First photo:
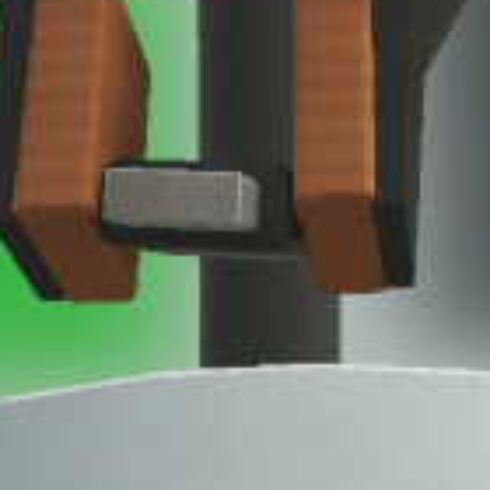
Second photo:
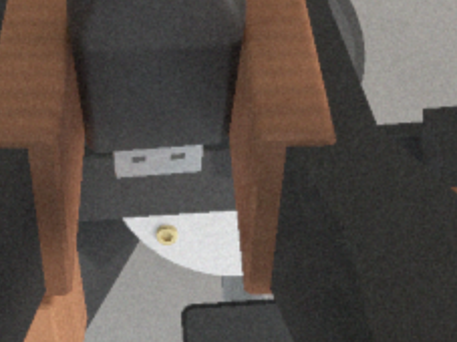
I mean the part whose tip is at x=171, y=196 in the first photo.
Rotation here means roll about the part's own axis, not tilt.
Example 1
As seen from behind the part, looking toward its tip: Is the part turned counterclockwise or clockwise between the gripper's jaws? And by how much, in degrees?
4.5 degrees counterclockwise
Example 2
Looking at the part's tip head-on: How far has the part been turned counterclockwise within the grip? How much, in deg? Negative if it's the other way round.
-4.5
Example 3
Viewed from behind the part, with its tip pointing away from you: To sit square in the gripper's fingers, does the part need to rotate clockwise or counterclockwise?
clockwise
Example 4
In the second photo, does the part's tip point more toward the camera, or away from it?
away
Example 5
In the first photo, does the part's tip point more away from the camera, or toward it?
toward
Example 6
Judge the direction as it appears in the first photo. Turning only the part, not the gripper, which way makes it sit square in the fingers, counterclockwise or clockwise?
counterclockwise
